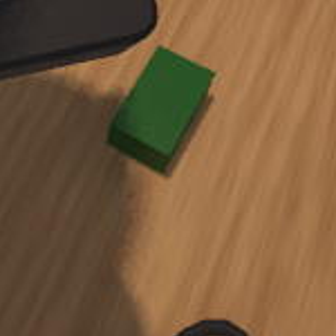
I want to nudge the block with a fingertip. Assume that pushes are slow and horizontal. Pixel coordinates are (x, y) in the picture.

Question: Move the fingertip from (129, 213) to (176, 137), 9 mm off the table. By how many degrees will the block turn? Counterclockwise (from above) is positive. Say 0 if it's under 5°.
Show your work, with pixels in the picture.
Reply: In the picture, it goes mostly up.
The center of mass is at (160, 108).
The push's line passes right of the center of mass.
Pushing up, right of the center of mass, turns it counterclockwise.
Answer: 32
